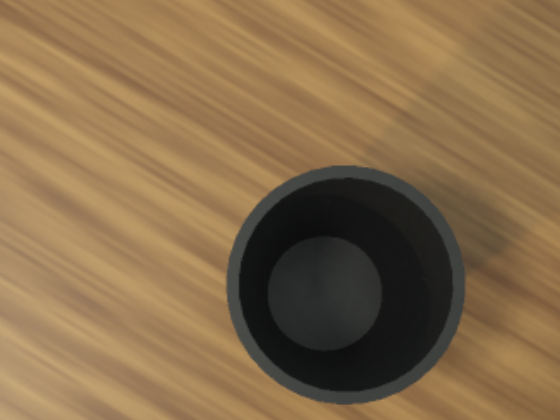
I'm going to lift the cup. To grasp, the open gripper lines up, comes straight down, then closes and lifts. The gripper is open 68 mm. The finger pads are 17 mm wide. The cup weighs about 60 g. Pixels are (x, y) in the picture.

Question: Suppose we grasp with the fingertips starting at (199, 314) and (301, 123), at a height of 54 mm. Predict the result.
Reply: It slips out as the fingers close.
